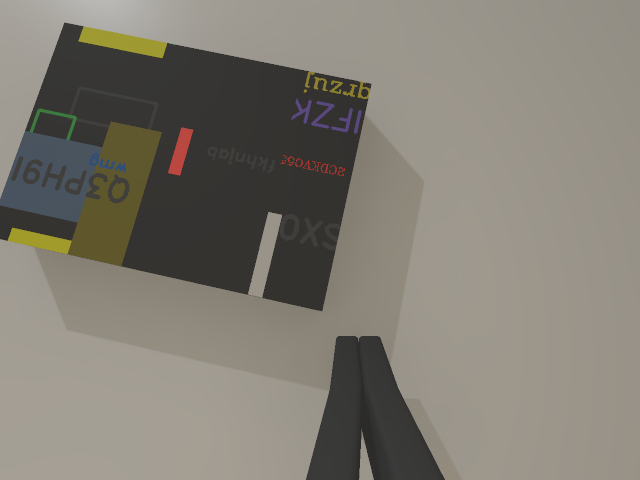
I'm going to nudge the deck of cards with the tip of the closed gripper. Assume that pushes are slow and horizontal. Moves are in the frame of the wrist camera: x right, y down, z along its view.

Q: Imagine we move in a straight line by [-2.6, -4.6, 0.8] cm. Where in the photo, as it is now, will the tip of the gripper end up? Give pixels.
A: [268, 199]

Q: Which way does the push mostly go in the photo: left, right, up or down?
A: up

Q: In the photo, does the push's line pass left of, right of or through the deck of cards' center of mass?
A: Right of it

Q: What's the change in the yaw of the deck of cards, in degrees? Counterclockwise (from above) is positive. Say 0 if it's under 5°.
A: 12
